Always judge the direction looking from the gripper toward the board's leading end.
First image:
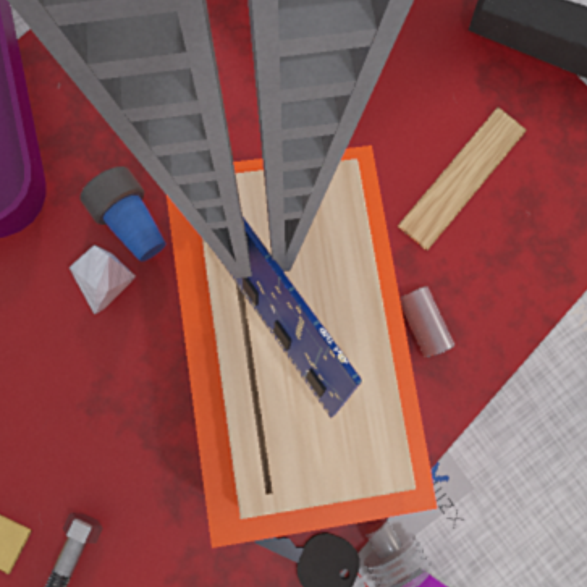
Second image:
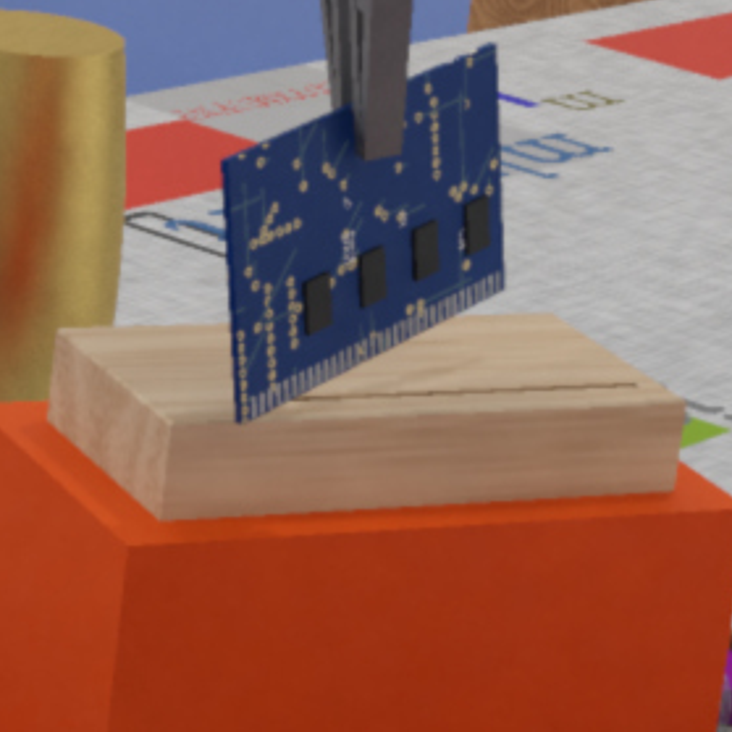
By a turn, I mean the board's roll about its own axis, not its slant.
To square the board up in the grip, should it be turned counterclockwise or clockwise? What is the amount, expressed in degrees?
Clockwise, 27°
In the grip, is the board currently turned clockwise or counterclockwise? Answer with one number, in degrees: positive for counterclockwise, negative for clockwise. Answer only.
27
